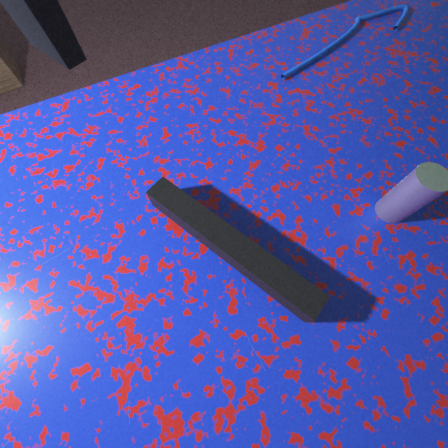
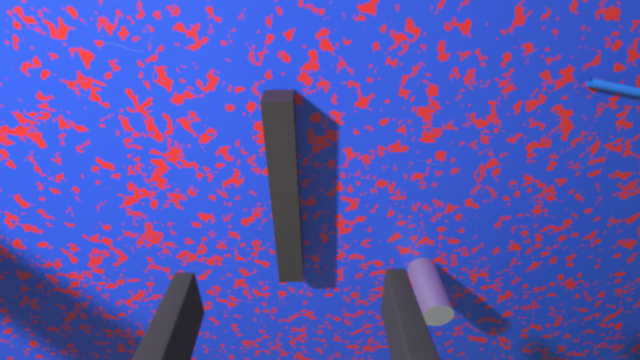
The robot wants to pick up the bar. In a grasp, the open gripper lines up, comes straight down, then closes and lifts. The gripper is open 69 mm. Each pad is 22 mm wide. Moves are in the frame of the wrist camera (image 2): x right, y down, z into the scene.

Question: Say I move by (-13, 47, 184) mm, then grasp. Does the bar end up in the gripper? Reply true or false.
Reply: false
